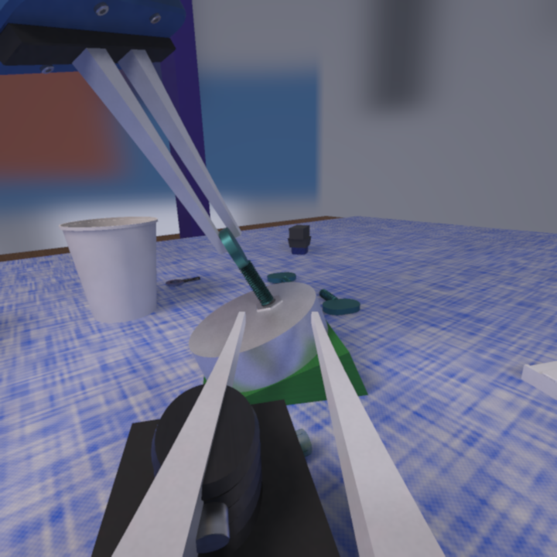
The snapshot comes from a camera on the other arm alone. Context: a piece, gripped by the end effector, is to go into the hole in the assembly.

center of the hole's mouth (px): (268, 302)
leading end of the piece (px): (267, 301)
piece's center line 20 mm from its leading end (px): (248, 270)
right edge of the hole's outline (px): (275, 299)
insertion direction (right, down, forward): [0.35, 0.88, 0.32]
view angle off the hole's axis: 68°
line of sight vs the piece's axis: 71°
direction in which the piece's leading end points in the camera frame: [0.50, 0.82, 0.28]
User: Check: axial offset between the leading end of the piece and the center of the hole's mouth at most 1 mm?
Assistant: yes
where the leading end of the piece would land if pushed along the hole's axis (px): (268, 302)
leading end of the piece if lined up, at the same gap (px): (267, 301)
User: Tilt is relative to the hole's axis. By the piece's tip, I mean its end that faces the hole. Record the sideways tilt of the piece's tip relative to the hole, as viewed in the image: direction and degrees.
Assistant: Right, 9°
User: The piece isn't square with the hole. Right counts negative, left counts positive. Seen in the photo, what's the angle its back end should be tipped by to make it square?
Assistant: -9°
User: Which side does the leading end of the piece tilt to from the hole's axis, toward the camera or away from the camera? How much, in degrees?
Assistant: 2° toward
